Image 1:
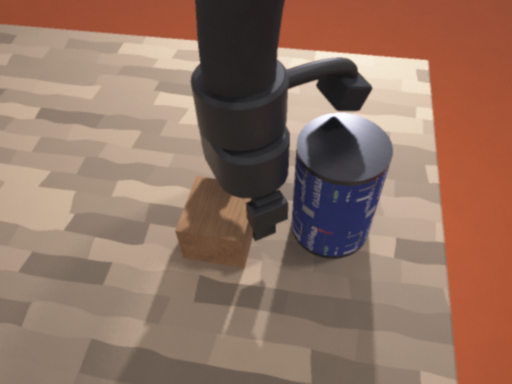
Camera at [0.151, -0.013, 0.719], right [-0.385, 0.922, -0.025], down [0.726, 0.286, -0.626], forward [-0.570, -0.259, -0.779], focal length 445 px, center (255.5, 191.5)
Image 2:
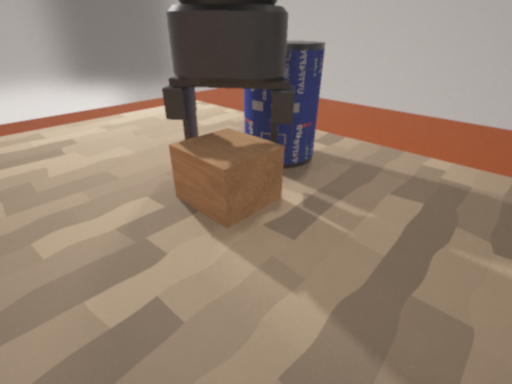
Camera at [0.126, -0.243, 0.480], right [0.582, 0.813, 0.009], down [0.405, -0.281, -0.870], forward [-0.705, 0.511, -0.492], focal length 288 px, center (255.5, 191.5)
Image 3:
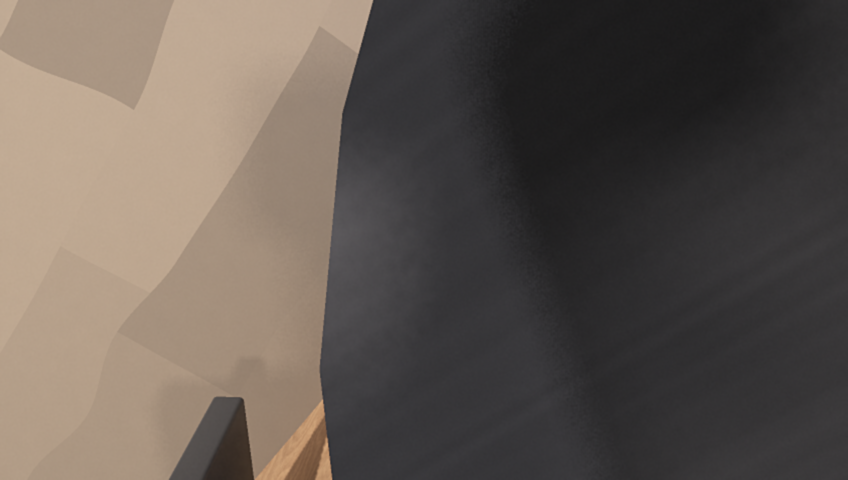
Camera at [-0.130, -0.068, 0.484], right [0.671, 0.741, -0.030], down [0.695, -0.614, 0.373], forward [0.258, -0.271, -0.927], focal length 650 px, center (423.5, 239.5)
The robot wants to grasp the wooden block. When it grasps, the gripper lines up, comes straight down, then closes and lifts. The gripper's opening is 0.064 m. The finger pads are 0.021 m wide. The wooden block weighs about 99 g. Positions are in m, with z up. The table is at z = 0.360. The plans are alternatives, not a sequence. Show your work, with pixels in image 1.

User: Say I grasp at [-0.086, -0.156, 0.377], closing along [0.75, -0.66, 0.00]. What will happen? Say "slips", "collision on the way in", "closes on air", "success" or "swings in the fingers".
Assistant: Open fingertips: [193, 204] and [253, 181]
Their height above the table: 0.017 m
Way in: a finger hits the wooden block at [192, 194].
Answer: collision on the way in

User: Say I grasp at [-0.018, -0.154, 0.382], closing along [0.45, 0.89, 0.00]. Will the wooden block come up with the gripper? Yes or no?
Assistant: Open fingertips: [172, 224] and [214, 270]
Their height above the table: 0.022 m
Way in: clear.
The fingers overlap it by 0.023 m from their tips.
They meet a corner or a slope.
That's too steep for friction to hold.
Answer: No
